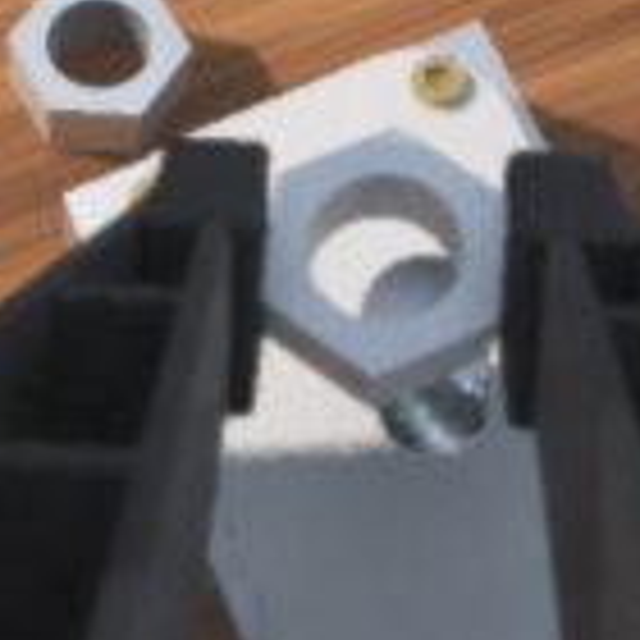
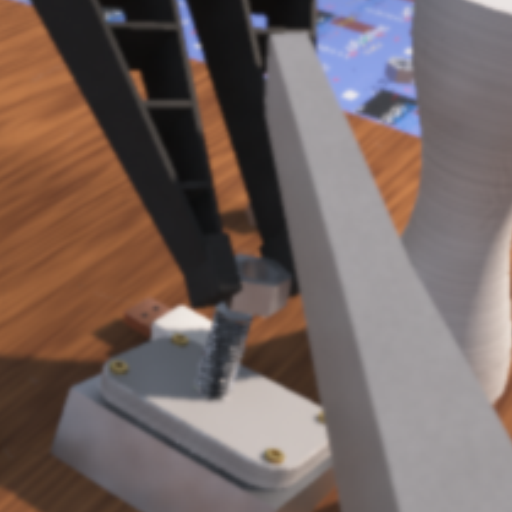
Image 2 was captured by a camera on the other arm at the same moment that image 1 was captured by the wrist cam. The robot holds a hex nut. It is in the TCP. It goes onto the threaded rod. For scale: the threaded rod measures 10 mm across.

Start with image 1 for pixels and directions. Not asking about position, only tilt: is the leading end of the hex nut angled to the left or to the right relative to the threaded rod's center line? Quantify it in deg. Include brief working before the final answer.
Leading end at (381, 287)
10 mm back along its center line: (386, 238)
If it were straight, that would be at (375, 238)
The difference has a component of 10.9 px to the right
At about 14.8 px/mm, that's 10.9 / 14.8 = 0.7 mm
Its rear end leans asin(0.7 / 10) = 4° that way, so its leading end points to the left
=> left, 4 deg
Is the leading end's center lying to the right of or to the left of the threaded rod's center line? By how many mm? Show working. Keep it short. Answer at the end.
Leading end at (381, 287), threaded rod at (425, 313)
Gap along the axis ≈ 3.4 mm
Pushed straight on, it lands at (383, 303)
Its miss has a component of 40.3 px to the left
Scale that way ≈ 13.52 px/mm
Offset = 40.3 / 13.52 = 3.0 mm
=> left, 3.0 mm
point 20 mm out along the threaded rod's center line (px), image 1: (418, 212)
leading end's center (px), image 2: (249, 300)
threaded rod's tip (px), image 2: (234, 311)
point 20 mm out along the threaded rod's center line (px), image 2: (254, 239)
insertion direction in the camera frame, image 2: [-0.23, 0.92, 0.31]
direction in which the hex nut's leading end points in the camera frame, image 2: [-0.16, 0.93, 0.34]
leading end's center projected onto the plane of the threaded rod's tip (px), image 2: (246, 312)
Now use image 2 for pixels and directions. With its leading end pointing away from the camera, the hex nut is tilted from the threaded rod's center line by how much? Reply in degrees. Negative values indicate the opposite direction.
+3
